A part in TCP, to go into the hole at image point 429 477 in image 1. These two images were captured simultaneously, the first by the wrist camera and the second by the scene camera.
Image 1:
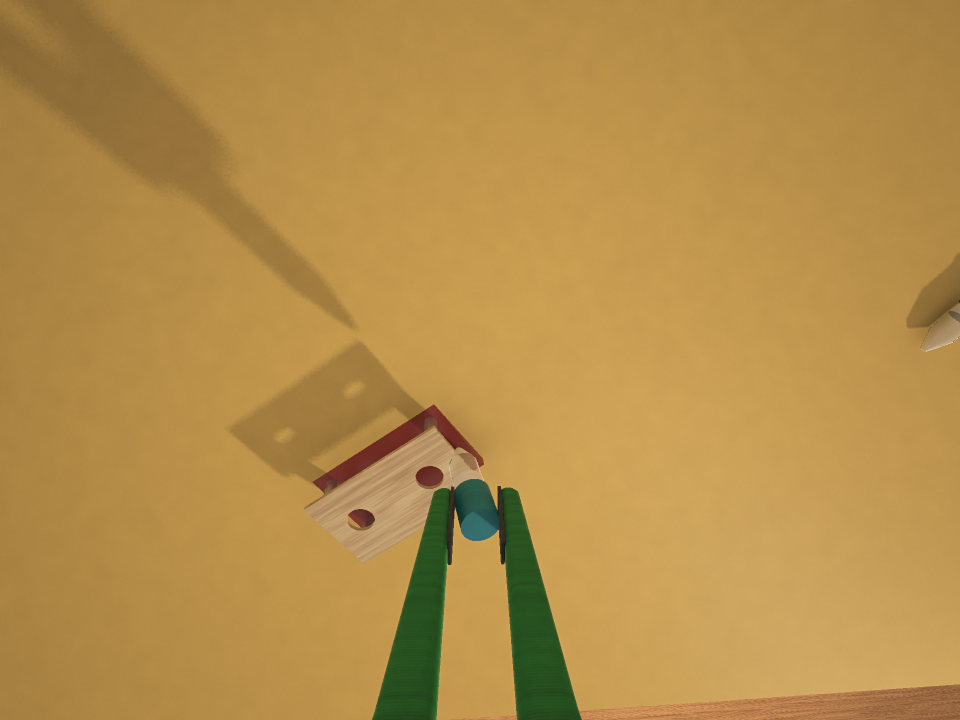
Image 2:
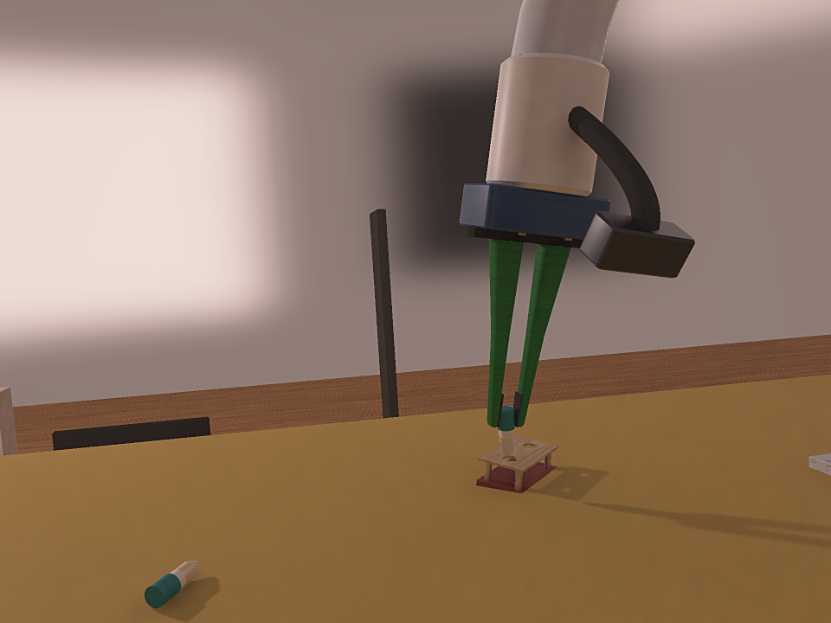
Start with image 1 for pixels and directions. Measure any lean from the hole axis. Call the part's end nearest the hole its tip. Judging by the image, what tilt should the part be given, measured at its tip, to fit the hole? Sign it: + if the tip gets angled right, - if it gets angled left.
7°
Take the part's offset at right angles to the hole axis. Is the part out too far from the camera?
No
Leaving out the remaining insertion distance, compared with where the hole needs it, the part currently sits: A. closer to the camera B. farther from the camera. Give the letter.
A
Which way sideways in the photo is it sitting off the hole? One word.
right
